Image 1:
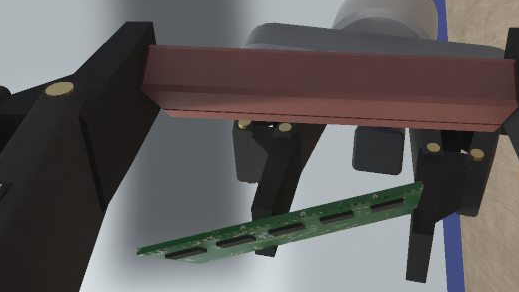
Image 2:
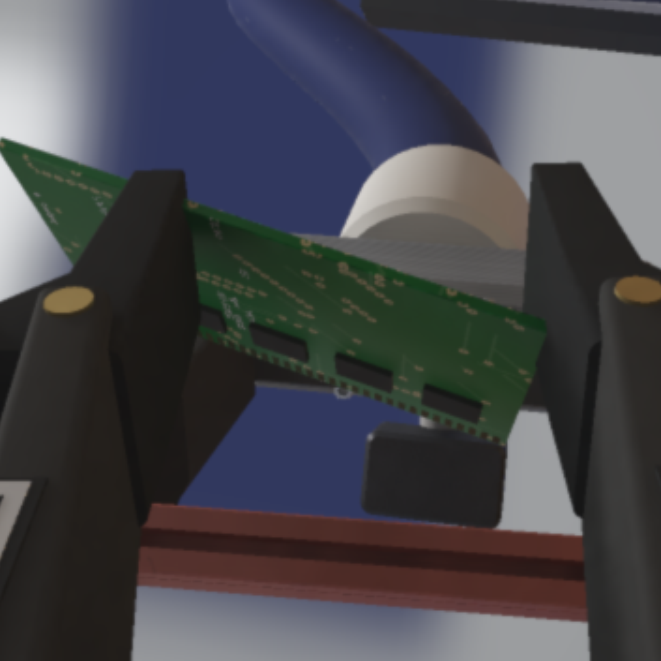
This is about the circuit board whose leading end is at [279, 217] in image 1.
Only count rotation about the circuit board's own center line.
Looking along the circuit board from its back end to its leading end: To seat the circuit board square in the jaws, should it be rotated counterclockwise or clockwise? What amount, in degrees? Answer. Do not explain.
21 degrees counterclockwise
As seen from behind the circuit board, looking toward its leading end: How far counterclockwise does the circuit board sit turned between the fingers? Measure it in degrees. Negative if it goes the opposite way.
-21
